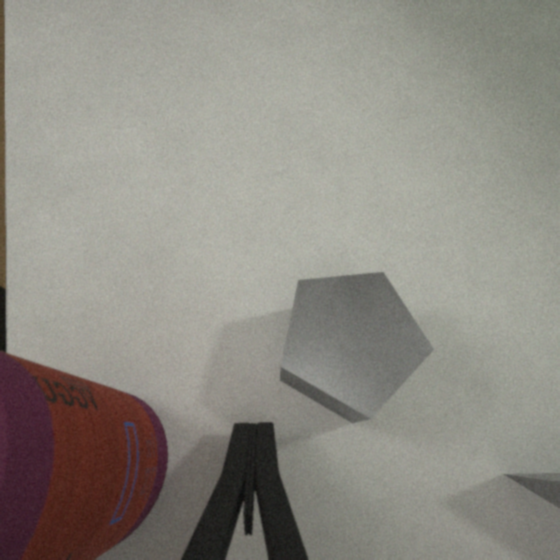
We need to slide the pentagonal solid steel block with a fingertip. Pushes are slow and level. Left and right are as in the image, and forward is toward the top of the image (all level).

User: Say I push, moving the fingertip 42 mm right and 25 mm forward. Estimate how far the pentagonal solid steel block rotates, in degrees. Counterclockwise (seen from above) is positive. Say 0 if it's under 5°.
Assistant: 25

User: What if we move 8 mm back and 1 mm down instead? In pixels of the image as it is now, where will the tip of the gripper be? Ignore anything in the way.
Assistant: (253, 453)
